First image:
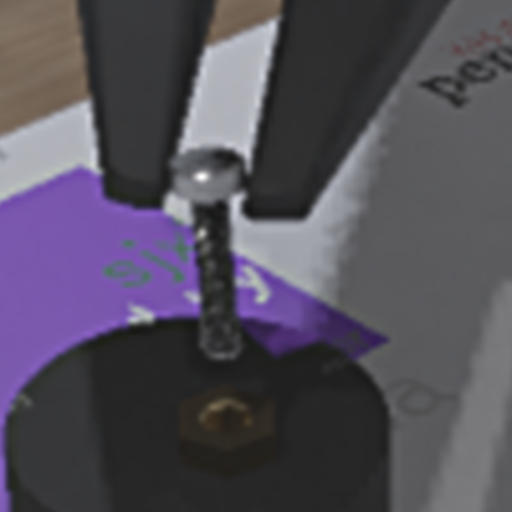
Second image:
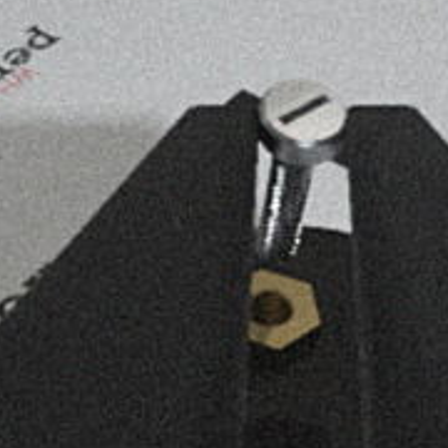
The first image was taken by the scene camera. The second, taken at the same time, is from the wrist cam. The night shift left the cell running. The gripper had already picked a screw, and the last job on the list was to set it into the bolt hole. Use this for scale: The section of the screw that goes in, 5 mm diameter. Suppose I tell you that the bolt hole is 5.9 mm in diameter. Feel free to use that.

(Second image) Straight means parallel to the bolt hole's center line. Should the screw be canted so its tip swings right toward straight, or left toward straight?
Right

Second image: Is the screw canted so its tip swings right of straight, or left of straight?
Left

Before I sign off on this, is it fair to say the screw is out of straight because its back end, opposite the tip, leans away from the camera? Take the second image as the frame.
No
